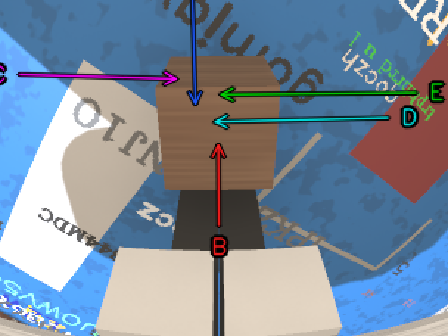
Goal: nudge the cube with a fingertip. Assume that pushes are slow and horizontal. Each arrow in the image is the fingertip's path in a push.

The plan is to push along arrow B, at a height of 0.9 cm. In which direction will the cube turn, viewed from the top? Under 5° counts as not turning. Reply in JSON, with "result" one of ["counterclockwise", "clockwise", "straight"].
{"result": "straight"}
